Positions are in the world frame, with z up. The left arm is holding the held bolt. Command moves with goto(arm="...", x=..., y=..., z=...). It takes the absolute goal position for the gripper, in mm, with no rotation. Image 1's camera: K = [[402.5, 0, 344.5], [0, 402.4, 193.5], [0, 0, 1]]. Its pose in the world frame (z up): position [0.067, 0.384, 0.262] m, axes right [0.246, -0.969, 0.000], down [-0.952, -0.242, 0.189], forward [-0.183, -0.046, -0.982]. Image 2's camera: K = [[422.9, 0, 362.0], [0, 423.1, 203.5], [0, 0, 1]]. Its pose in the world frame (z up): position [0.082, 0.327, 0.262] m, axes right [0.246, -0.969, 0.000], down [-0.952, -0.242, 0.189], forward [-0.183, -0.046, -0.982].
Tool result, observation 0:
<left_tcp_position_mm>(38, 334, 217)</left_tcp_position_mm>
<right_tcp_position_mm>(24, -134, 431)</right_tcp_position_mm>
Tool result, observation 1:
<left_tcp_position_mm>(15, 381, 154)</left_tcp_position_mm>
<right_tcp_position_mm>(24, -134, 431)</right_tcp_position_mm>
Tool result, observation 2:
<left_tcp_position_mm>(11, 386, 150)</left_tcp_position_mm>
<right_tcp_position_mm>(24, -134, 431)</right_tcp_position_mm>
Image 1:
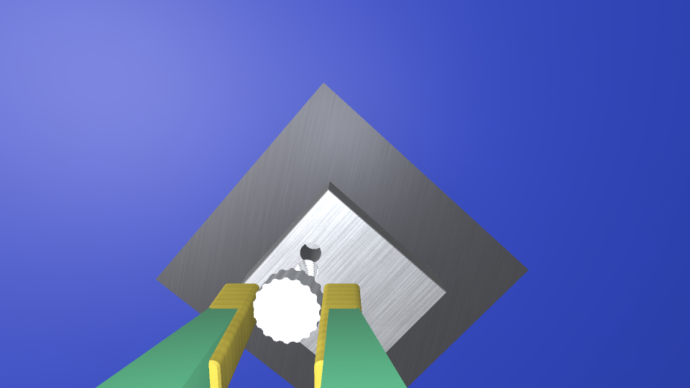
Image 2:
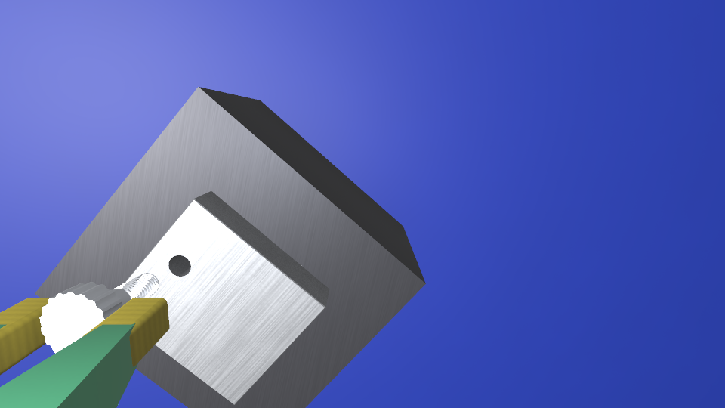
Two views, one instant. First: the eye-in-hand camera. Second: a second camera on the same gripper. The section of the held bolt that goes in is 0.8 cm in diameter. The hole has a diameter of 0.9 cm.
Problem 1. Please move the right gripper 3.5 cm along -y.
goto(arm="right", x=24, y=-169, z=431)
